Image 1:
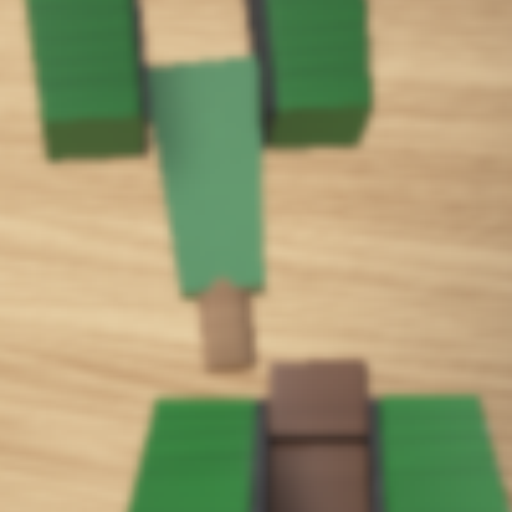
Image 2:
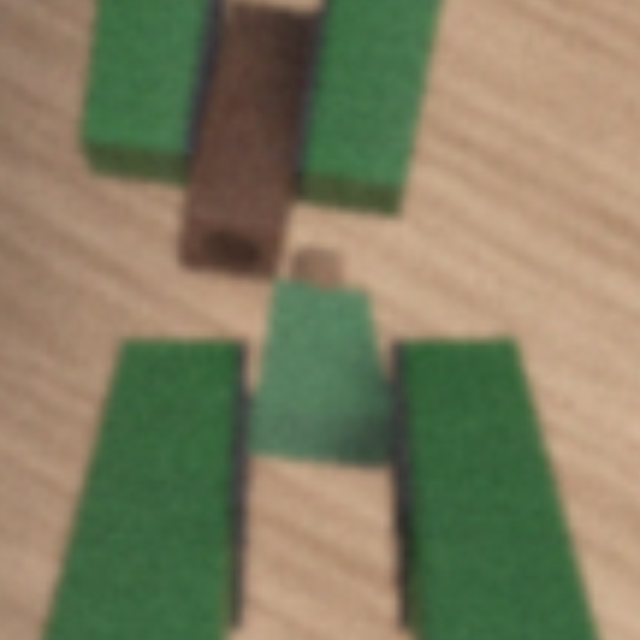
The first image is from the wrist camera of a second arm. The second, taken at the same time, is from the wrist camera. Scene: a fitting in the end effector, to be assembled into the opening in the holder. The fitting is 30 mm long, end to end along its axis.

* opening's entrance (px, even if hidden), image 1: (317, 380)
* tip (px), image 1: (231, 369)
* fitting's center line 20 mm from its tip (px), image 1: (211, 168)
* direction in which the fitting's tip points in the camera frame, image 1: [0.11, 0.98, -0.16]
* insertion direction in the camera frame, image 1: [0.02, 0.87, -0.49]
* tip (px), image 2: (318, 264)
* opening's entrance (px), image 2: (229, 250)
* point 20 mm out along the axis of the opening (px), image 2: (192, 419)
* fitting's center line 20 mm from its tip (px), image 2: (319, 373)
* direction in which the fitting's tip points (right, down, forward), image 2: [-0.02, -0.52, 0.85]
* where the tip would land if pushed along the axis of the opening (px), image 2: (319, 258)
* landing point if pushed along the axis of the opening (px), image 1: (231, 376)
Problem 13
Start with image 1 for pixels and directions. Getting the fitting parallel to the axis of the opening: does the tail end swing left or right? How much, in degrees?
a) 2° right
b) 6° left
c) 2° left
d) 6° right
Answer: d
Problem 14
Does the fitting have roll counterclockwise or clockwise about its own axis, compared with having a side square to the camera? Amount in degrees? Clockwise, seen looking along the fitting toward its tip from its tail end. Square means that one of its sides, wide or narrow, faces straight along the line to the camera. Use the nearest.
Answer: Unclear from this view: somewhere between 28° clockwise and 12° counterclockwise. A closer look or another angle would help.
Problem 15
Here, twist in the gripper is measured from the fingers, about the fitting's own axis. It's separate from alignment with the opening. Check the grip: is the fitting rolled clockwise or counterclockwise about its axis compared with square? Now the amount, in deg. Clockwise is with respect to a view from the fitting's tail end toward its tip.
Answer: Can't tell exactly from this view: somewhere between 23° clockwise and 11° counterclockwise. A closer look or another angle would help.
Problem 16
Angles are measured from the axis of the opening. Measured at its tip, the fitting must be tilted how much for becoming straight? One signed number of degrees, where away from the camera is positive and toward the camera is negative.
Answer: -20°
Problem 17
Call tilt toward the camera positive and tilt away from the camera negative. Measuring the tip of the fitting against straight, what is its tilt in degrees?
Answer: -20°
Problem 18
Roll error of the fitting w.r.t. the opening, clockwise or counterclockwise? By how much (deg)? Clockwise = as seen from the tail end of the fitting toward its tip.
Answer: Can't tell exactly from this view: somewhere between 18° clockwise and 17° counterclockwise. I'd look again from closer, or from another side.
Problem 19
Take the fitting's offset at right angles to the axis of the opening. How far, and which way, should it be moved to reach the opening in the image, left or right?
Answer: 8.2 mm right
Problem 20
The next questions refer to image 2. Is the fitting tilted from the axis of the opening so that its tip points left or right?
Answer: left
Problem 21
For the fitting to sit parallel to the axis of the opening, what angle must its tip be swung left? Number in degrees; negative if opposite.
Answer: -4
